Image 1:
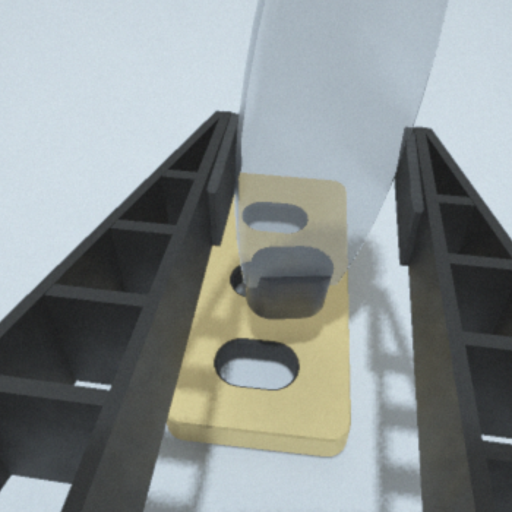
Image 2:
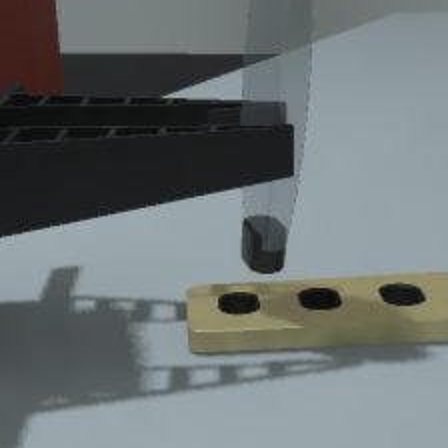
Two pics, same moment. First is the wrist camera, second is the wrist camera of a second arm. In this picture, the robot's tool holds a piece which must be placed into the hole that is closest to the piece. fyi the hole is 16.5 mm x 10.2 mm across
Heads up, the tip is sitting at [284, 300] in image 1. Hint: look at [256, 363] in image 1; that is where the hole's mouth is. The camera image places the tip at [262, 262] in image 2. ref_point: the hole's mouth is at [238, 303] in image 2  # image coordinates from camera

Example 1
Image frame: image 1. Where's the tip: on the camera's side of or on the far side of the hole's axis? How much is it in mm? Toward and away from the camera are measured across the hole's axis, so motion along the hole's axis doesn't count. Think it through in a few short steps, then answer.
Image 1: tip at [284, 300], hole at [256, 363]
Image 2: tip at [262, 262], hole at [238, 303]
Let g be the gap along the axis, d the offset away from image 1's camera, and s the offset to the right in image 1
s ≈ 4.9 mm
In image 1 it looks 12.2 mm out along the axis: 0.55 g + 0.84 d - 0.03 s = 12.2
In image 2 it looks 10.9 mm out along the axis: 0.93 g + 0.03 d - 0.36 s = 10.9
Solving: g = 13.4 mm, d = 5.9 mm
Answer: far side, 5.9 mm
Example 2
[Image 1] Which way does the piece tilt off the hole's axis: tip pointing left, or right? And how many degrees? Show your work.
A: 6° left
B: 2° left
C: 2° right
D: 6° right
Tip at [284, 300]
50 mm back along its center line: [336, 77]
If it were straight, that would be at [302, 82]
The difference has a component of 34.1 px right
At about 6.72 px/mm, that's 34.1 / 6.72 = 5.1 mm
Its back end leans asin(5.1 / 50) = 6° that way, so its tip points left
Answer: A
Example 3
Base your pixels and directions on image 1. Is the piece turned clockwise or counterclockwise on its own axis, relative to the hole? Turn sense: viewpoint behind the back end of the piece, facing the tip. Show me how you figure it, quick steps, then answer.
Across its tip, its midline runs from [247, 302] to [320, 299]
Matched to the hole, that would run from [247, 294] to [321, 306]
So it's rolled about 15° counterclockwise
Answer: counterclockwise
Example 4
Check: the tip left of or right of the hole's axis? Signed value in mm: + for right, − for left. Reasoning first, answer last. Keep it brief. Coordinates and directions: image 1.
Tip at [284, 300], hole at [256, 363]
Gap along the axis ≈ 13.3 mm
Pushed straight in, it lands at [281, 340]
Its miss has a component of 23.1 px right
Scale that way ≈ 4.7 px/mm
Offset = 23.1 / 4.7 = 4.9 mm
Answer: +4.9
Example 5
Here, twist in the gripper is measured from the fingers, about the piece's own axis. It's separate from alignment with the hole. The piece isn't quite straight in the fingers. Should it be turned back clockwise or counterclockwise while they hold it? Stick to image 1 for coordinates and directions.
It should be turned back clockwise, 17 degrees.
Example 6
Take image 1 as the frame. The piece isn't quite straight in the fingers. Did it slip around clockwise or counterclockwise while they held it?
It slipped around counterclockwise, 17 degrees.
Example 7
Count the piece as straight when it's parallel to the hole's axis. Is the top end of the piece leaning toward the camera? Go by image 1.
No
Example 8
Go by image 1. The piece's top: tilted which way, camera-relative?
Away from the camera.
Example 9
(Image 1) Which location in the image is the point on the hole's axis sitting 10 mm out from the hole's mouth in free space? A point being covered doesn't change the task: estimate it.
[257, 334]
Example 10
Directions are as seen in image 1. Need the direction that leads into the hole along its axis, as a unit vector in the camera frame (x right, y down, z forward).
[-0.03, 0.78, 0.63]
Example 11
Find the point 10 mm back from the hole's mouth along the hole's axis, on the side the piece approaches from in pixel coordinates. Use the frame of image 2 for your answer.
[238, 269]
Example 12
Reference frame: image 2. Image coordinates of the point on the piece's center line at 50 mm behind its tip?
[275, 74]
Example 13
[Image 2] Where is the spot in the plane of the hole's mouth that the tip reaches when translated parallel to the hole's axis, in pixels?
[262, 307]
